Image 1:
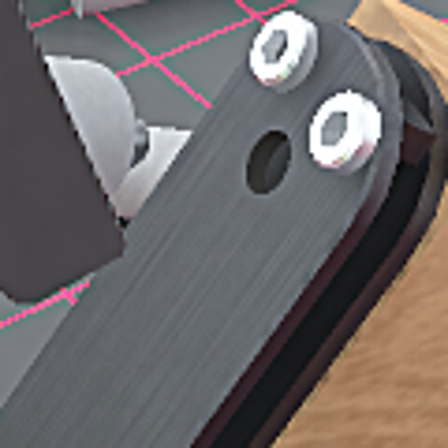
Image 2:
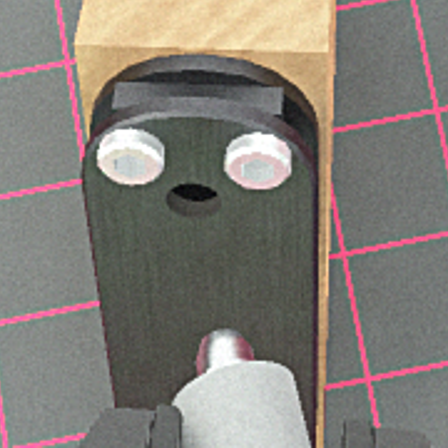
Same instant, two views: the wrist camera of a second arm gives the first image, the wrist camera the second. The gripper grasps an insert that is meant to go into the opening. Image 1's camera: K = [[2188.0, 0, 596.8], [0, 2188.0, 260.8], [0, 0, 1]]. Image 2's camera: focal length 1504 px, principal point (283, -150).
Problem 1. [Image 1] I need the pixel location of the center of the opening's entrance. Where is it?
(268, 162)
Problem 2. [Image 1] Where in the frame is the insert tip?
(132, 141)
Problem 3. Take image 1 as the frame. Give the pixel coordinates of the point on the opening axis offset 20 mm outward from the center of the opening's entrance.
(62, 82)
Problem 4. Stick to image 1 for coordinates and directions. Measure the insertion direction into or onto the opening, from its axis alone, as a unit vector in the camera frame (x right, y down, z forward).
[0.65, 0.26, 0.71]
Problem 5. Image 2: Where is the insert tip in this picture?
(220, 340)
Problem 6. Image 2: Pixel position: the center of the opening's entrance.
(193, 201)
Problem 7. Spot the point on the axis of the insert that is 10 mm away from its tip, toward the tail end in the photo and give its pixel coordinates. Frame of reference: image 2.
(245, 444)
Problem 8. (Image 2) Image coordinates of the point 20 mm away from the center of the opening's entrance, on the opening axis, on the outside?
(170, 386)
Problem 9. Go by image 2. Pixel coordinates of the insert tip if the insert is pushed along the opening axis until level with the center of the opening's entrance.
(233, 207)
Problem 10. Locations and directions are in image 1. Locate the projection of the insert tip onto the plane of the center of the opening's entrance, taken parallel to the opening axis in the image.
(280, 197)
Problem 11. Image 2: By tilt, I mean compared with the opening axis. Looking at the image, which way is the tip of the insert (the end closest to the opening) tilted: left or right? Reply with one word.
left
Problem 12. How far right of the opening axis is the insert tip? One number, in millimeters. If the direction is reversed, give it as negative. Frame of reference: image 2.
+3.9
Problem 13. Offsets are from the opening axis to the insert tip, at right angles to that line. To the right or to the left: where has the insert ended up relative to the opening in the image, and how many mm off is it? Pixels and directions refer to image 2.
To the right, 3.9 mm
